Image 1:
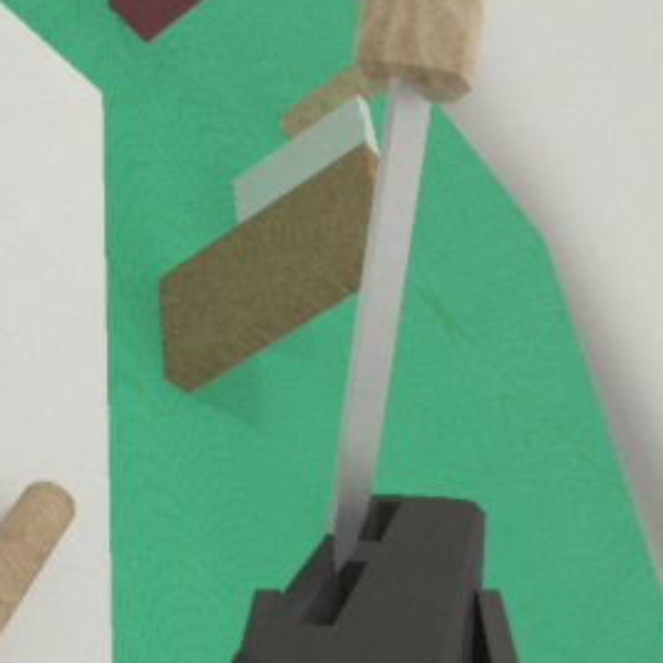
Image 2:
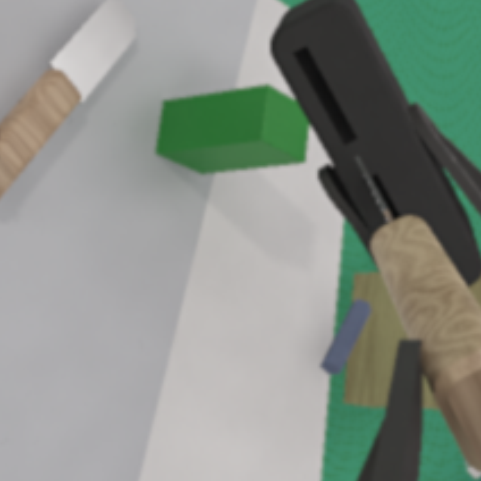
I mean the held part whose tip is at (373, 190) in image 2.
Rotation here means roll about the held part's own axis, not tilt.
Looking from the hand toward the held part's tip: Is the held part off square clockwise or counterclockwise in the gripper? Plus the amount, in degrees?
24° counterclockwise
